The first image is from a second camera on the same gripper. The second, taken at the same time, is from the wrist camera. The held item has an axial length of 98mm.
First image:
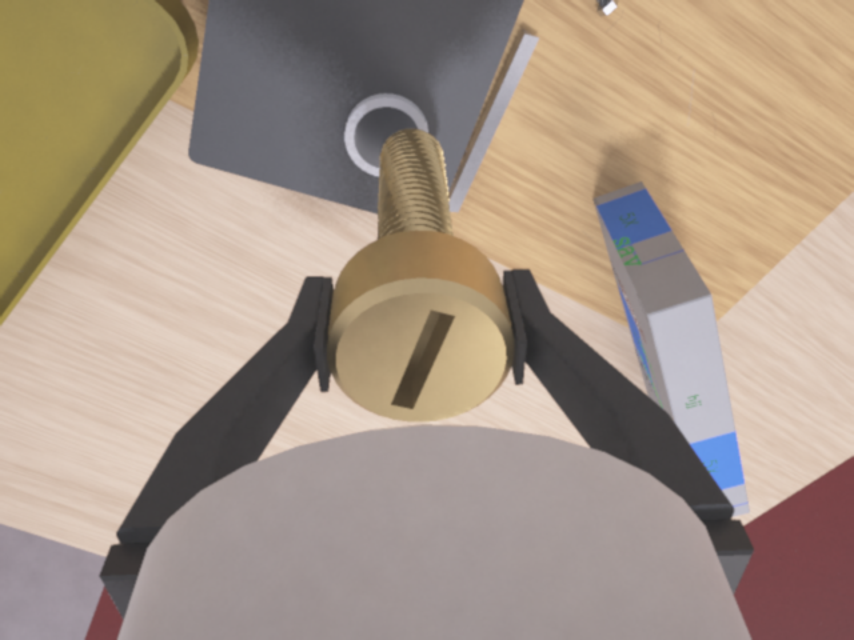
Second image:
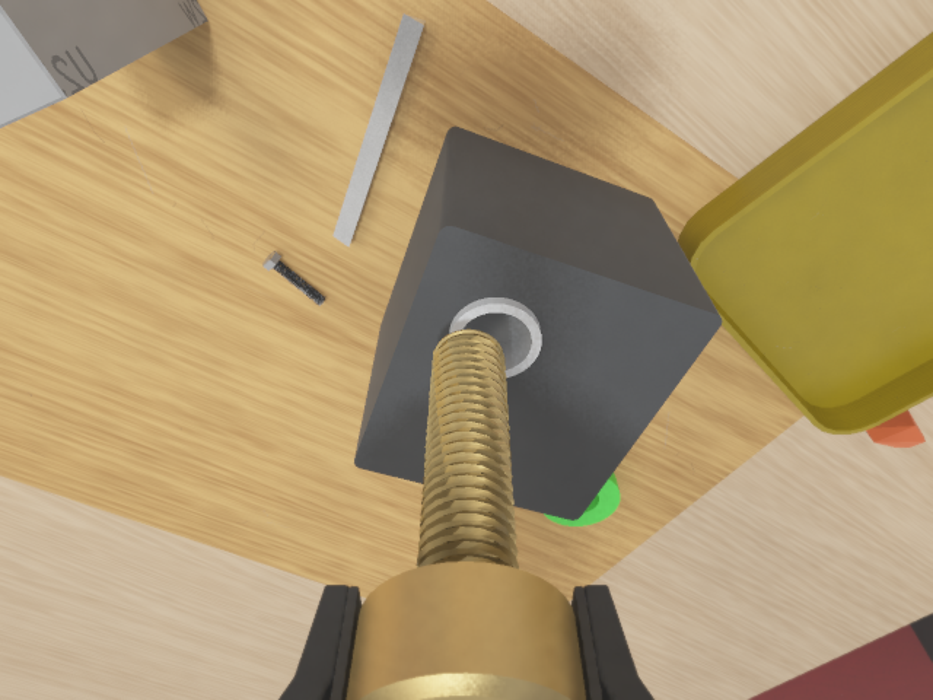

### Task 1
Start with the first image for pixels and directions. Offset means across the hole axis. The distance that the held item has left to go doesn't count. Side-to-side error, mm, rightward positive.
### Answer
7.7 mm

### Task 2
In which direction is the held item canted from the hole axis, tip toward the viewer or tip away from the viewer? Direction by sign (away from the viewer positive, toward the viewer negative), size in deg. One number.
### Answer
0.3

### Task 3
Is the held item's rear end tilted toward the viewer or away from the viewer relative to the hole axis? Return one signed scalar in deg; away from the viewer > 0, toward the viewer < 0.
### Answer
-0.3

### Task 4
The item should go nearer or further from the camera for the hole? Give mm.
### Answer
Nearer, 1.9 mm.

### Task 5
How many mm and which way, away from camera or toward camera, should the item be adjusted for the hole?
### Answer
1.9 mm toward the camera.

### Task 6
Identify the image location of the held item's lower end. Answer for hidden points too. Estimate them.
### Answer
[411, 157]

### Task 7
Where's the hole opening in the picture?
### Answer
[386, 139]

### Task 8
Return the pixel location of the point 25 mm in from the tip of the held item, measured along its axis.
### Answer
[413, 194]

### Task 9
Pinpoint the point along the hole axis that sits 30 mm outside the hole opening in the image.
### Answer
[385, 181]

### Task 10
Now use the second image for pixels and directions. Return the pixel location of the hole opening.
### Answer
[495, 343]

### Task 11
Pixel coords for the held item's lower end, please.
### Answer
[468, 356]

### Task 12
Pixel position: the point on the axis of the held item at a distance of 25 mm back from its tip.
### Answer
[468, 419]

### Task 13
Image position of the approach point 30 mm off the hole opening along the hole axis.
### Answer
[499, 413]

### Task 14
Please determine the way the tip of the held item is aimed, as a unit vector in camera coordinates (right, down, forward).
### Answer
[0.01, -0.60, 0.80]

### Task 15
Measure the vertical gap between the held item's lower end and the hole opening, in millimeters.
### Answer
9.4

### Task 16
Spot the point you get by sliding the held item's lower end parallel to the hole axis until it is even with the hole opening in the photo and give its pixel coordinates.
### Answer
[468, 336]

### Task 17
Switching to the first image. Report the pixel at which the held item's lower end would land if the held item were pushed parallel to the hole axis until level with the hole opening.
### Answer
[411, 144]
